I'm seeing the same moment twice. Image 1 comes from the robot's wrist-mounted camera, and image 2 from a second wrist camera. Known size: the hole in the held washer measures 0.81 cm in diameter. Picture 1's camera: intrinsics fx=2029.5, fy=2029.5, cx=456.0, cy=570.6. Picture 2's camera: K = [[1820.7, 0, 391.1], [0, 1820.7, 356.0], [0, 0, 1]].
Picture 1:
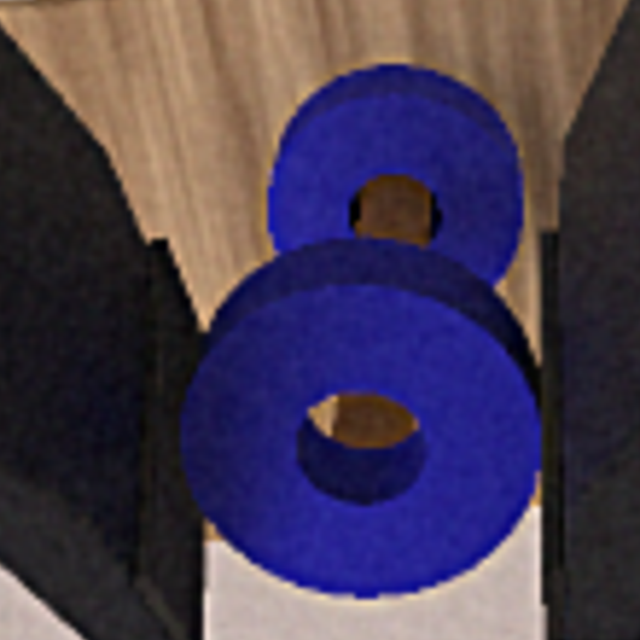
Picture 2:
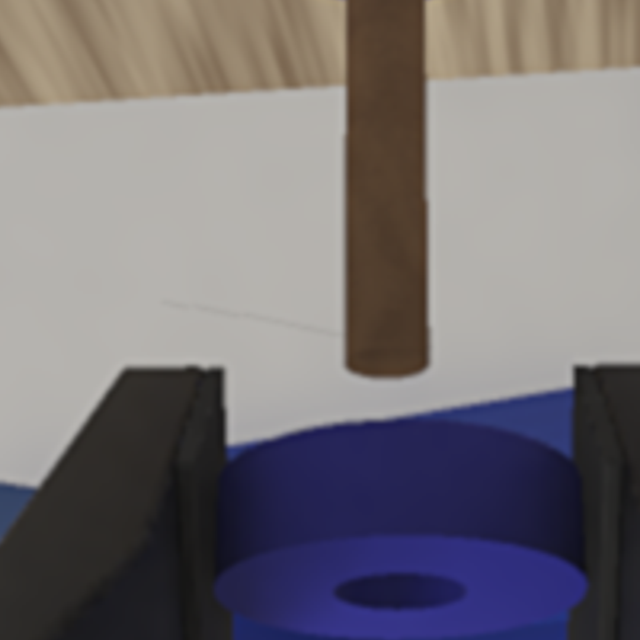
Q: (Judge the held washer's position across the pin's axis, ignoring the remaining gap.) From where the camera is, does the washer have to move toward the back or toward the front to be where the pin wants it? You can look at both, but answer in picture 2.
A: back
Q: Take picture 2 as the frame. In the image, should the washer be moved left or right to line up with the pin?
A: Left
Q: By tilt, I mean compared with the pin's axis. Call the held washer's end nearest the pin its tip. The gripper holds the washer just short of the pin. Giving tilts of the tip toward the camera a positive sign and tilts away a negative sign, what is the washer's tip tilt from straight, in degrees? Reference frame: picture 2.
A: -1.8°
